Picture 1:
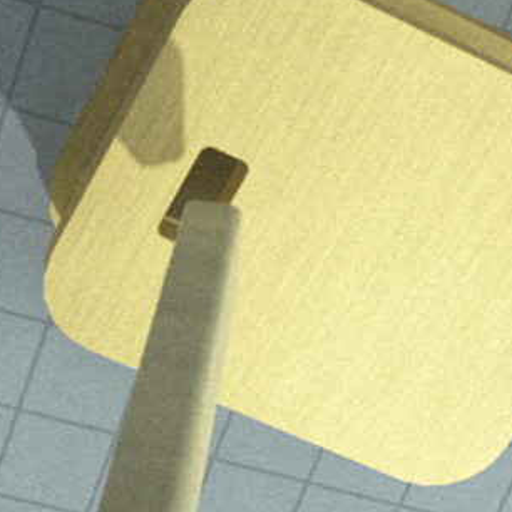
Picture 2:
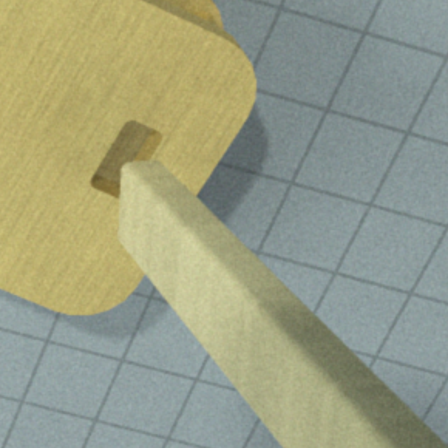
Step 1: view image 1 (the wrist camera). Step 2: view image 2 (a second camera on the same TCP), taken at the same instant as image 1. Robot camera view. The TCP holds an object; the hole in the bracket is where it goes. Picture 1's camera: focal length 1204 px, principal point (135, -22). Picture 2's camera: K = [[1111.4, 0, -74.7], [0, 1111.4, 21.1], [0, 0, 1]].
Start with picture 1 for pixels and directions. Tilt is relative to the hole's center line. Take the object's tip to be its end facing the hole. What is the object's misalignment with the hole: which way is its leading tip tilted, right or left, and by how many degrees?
Right, 14 degrees
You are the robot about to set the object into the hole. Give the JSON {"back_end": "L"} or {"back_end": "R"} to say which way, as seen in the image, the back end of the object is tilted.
{"back_end": "L"}
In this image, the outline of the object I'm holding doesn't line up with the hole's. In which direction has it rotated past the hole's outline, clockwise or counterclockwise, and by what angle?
Counterclockwise, 25°.
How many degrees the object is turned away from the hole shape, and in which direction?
25° counterclockwise
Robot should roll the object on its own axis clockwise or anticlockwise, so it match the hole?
clockwise
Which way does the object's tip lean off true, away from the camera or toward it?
Toward
